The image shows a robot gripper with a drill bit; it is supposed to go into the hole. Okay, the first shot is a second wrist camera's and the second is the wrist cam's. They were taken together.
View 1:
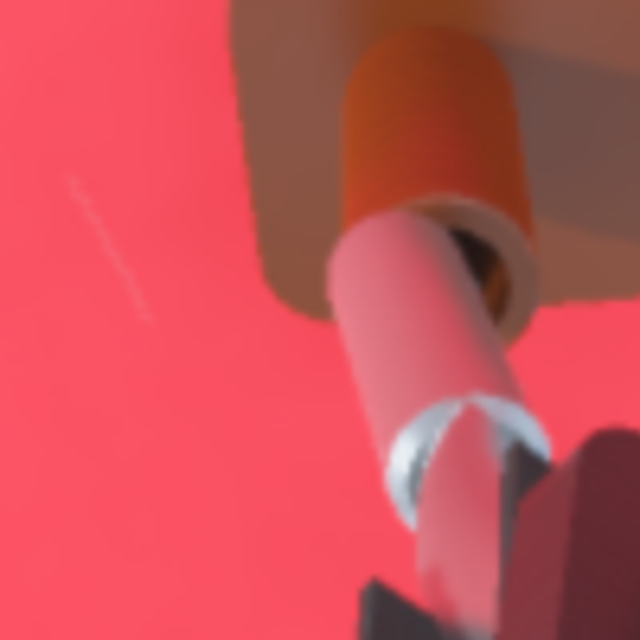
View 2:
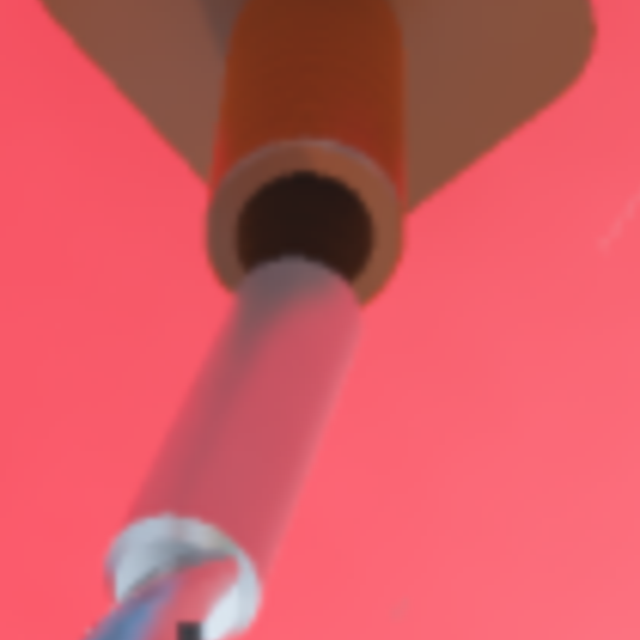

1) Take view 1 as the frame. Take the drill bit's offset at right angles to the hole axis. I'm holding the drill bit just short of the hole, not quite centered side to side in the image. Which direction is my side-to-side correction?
Rightward.

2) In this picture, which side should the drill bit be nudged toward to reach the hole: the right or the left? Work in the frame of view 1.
It should be nudged toward the right.

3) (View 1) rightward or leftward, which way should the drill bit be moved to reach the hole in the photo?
rightward

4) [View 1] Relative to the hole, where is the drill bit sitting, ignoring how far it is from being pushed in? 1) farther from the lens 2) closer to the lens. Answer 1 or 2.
2

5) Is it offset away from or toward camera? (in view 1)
Toward

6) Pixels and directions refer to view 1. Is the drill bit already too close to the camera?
Yes

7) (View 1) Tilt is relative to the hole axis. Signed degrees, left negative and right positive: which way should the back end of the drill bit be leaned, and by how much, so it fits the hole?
-7°

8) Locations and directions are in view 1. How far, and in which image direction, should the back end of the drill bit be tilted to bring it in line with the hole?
7° to the left

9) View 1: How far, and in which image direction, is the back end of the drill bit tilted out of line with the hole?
7° to the right

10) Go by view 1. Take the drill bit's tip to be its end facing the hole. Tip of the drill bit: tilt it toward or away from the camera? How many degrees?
Toward, 7°

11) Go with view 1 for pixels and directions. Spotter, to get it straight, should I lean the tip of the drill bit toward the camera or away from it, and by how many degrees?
Toward the camera, 7°

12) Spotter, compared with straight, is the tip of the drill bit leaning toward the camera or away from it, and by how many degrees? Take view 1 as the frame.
Away from the camera, 7°
